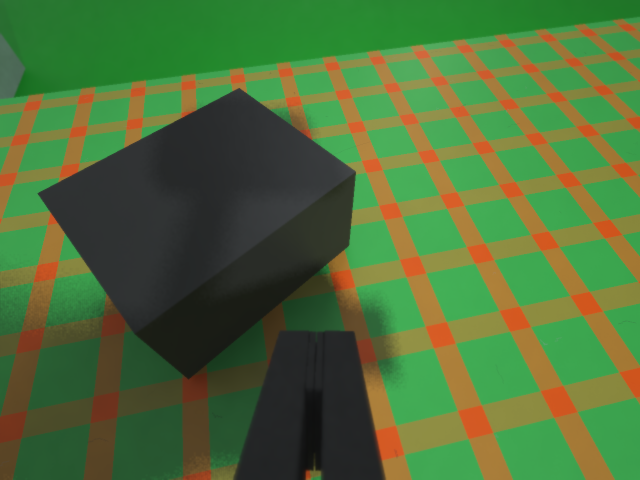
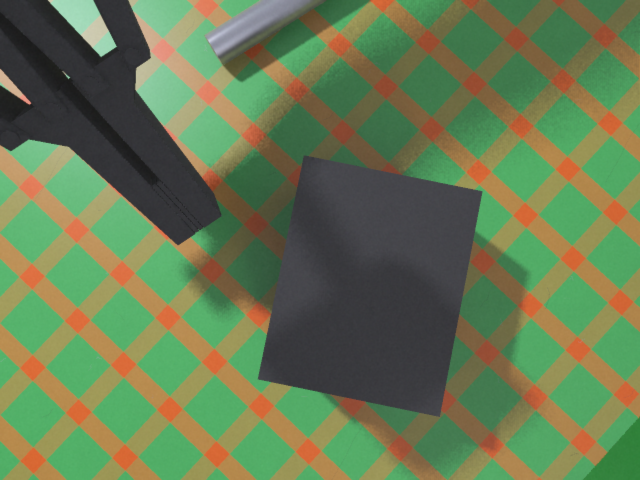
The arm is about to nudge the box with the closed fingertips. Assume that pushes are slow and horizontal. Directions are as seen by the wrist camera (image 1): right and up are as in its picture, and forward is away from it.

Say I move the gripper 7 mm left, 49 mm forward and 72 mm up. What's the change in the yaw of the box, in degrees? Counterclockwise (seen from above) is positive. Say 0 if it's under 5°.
34

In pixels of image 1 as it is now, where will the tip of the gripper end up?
[302, 157]

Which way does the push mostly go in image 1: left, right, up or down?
up

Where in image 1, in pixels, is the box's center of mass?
[215, 223]

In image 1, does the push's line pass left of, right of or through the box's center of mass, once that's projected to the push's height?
Right of it

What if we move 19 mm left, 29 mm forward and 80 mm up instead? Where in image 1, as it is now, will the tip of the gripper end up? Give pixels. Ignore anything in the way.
[267, 124]
